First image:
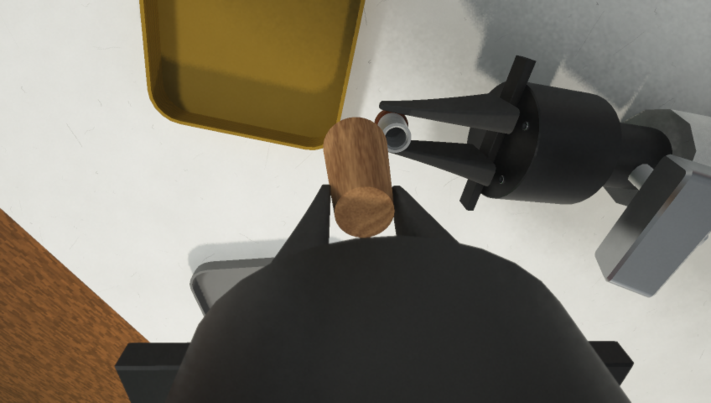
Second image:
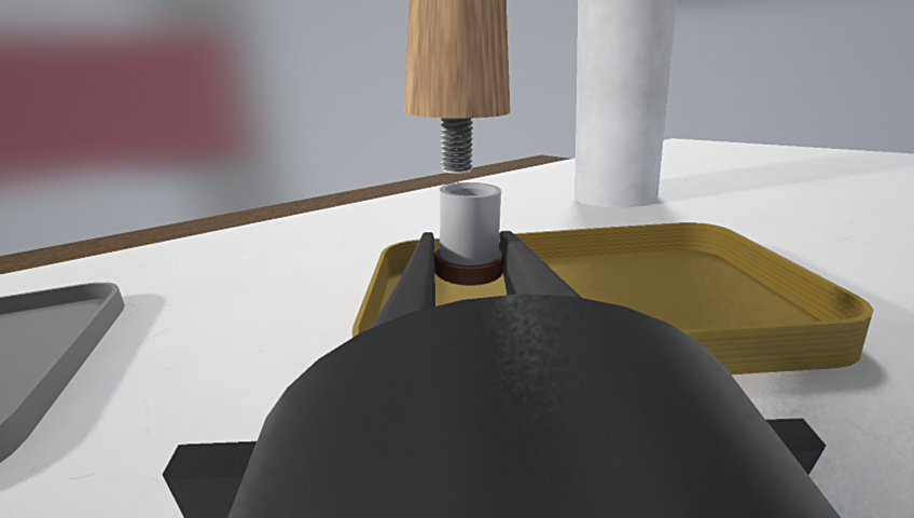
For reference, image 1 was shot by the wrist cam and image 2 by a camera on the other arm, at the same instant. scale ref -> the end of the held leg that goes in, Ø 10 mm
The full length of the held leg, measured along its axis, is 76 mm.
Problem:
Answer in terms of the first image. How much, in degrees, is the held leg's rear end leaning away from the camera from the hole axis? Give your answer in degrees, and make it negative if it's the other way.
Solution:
1
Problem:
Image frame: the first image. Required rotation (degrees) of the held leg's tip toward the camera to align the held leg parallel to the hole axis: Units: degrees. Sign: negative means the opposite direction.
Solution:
-1
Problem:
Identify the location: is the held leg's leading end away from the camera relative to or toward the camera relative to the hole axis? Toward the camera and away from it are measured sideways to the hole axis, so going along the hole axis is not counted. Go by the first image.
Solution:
Toward
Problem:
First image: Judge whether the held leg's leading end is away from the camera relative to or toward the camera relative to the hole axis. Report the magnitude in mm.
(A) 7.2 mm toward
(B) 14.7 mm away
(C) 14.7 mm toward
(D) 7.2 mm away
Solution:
A
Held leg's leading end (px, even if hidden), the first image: [353, 135]
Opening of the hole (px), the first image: [395, 138]
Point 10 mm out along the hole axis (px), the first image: [398, 145]
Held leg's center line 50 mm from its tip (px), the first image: [359, 178]
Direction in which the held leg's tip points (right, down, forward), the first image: [-0.05, -0.50, 0.86]
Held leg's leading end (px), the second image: [456, 170]
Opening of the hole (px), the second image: [470, 189]
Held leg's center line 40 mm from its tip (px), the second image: [457, 26]
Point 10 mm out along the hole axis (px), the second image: [471, 151]
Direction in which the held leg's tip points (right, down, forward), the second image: [-0.01, 0.92, 0.39]
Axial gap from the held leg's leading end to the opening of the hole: 0.4 mm
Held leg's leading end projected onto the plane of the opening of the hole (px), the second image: [456, 171]
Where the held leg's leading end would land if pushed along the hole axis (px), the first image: [353, 135]
